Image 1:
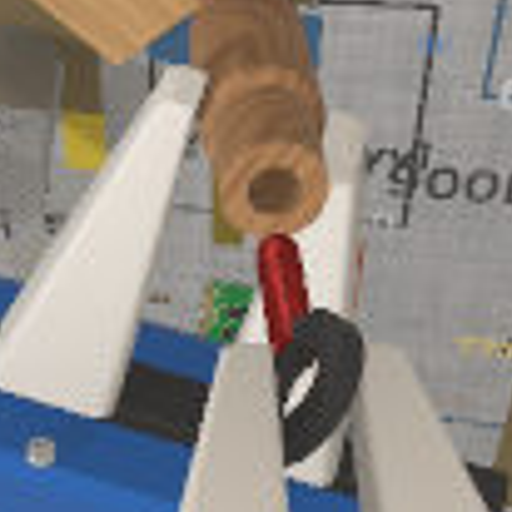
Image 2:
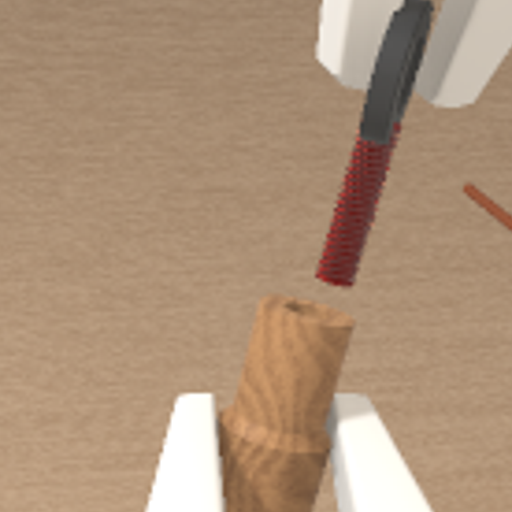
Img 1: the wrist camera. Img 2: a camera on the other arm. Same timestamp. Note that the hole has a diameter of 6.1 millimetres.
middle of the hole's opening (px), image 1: [274, 191]
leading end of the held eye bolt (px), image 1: [277, 251]
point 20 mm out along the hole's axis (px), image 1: [292, 288]
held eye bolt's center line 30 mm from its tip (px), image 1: [307, 425]
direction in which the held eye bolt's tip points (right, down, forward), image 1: [0.02, -0.64, 0.77]
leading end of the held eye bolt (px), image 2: [334, 280]
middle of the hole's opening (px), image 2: [307, 310]
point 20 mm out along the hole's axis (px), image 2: [351, 150]
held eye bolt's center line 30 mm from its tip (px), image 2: [412, 19]
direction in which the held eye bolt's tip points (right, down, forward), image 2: [-0.21, 0.90, 0.39]
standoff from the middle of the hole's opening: 5.2 mm
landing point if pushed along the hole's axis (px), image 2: [322, 322]
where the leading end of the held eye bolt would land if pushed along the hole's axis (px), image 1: [272, 226]
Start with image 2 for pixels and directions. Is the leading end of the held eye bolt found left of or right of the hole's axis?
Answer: right
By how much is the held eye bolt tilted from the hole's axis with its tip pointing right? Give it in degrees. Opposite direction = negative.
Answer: -1
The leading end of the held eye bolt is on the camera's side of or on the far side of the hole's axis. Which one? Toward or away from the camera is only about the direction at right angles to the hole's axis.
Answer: camera's side
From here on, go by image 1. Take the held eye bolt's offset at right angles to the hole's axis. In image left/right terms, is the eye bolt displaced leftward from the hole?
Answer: Yes
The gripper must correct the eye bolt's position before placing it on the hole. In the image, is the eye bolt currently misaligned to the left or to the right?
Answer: To the left
